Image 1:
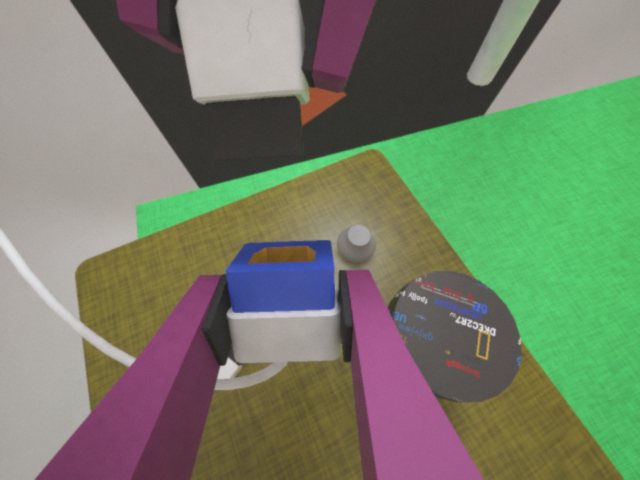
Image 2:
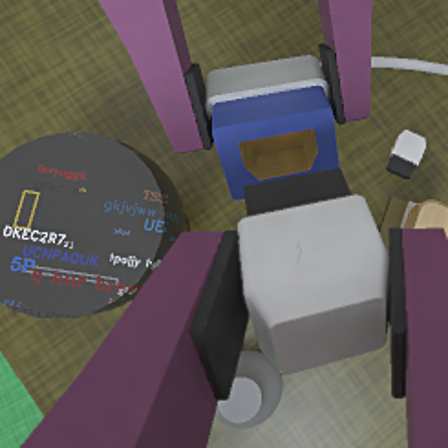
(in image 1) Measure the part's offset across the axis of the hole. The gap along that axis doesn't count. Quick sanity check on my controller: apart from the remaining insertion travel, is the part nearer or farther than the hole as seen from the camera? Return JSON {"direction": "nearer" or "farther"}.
{"direction": "nearer"}

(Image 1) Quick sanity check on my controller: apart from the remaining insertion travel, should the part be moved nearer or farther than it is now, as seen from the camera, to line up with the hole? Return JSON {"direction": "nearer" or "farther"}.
{"direction": "farther"}

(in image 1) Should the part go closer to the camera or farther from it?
Farther

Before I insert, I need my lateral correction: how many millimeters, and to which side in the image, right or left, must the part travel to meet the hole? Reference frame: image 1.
3 mm, right

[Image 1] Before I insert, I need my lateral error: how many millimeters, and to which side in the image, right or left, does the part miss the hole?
3 mm, left

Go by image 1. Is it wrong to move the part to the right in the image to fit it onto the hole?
No
